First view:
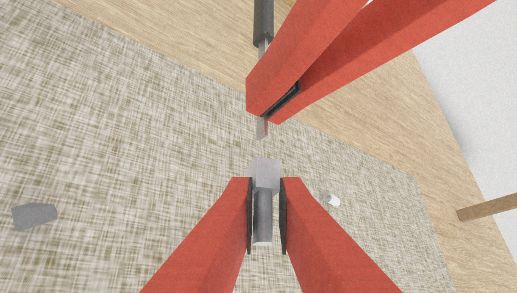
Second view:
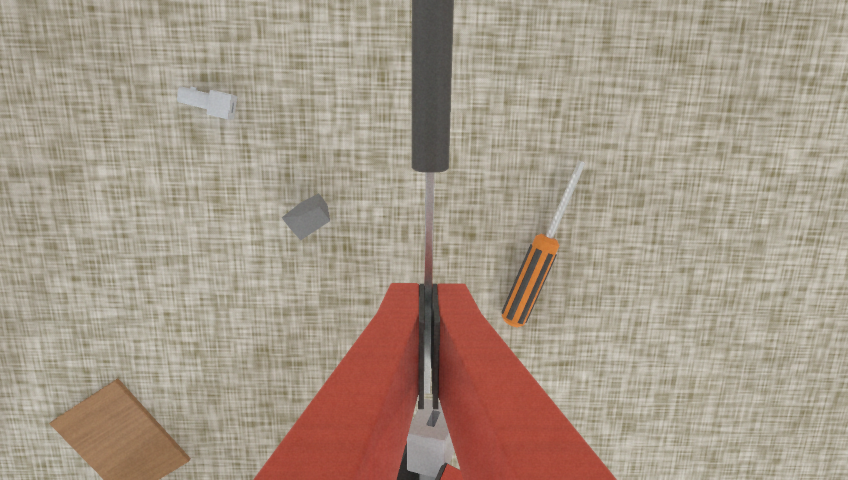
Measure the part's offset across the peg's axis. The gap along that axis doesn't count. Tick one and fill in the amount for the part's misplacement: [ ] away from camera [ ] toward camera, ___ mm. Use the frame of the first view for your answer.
Away from camera, 2.8 mm
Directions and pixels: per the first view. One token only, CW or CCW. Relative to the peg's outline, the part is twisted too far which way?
CCW
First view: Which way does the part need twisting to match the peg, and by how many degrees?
Clockwise, 18°
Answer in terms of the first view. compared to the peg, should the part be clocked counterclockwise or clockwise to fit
clockwise
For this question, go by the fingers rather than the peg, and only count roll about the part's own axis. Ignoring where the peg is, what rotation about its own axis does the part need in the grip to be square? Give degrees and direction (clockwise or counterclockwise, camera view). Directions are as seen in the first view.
19° counterclockwise
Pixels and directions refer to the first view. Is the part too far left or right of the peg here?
right
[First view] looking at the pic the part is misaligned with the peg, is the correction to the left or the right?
to the left
